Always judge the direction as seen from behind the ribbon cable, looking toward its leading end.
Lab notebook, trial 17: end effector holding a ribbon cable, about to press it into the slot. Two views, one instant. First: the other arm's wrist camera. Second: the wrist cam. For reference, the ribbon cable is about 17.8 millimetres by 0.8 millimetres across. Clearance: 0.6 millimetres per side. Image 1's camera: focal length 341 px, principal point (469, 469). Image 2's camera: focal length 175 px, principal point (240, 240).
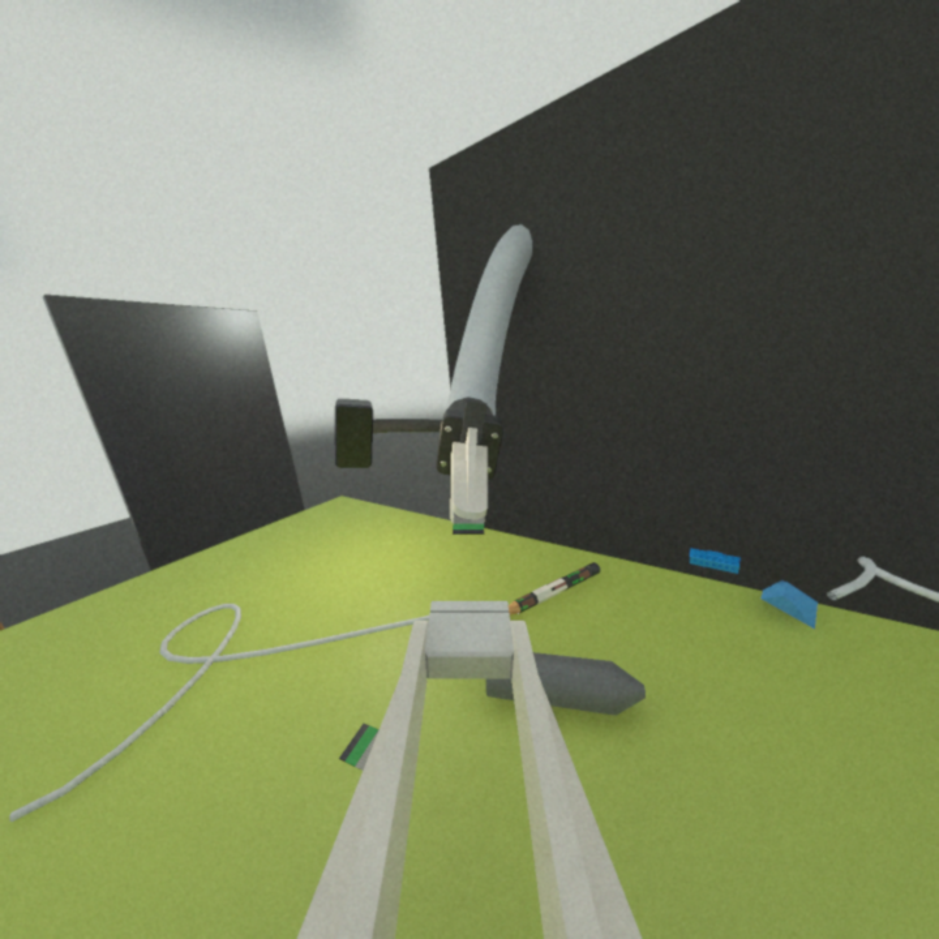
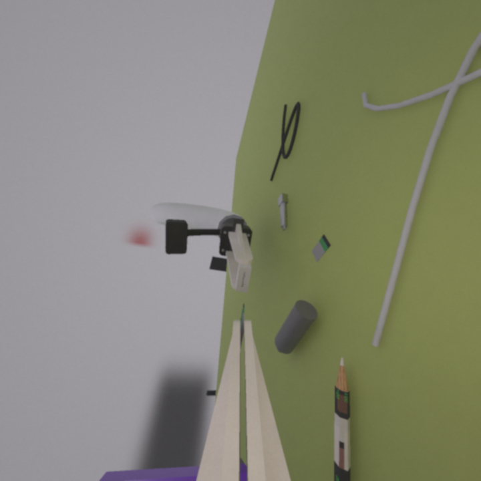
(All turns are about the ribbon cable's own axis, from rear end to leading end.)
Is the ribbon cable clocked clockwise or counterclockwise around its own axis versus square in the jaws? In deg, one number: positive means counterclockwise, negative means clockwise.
-9
